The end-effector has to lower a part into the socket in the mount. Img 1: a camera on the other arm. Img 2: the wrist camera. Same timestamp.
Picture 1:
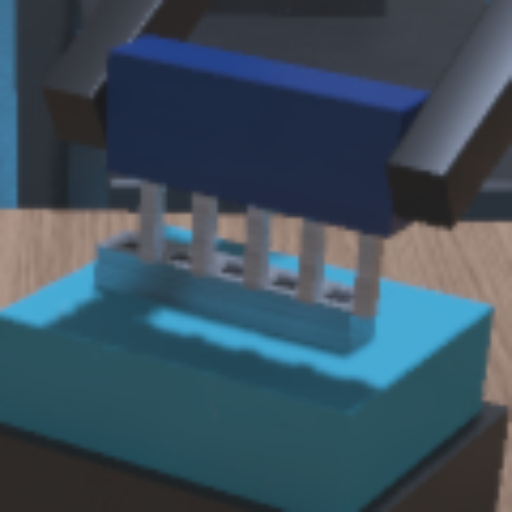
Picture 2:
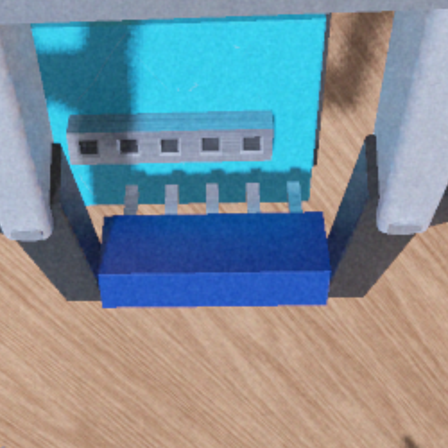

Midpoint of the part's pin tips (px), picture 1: (254, 286)
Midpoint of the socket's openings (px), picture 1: (234, 268)
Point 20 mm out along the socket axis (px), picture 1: (242, 122)
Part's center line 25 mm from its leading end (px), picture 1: (266, 94)
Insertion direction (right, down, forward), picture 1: [-0.04, 0.84, 0.53]
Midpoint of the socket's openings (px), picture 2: (169, 147)
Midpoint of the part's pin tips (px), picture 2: (212, 188)
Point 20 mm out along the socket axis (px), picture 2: (167, 217)
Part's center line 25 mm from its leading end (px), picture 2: (213, 279)
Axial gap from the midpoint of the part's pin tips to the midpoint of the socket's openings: 0.22 cm
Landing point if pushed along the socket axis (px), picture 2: (211, 181)
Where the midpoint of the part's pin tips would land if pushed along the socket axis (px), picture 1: (253, 302)
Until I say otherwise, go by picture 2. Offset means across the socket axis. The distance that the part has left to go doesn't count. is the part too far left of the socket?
no
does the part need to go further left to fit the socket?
yes
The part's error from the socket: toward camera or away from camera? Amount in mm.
Away from camera, 8.6 mm.
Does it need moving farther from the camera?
No.
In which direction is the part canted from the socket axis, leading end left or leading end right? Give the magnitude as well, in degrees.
0°
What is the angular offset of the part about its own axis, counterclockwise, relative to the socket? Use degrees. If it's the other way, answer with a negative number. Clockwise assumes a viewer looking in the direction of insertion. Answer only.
0
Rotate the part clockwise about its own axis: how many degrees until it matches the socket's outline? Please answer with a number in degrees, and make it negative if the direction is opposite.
0
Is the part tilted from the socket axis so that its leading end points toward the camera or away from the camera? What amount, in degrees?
0°
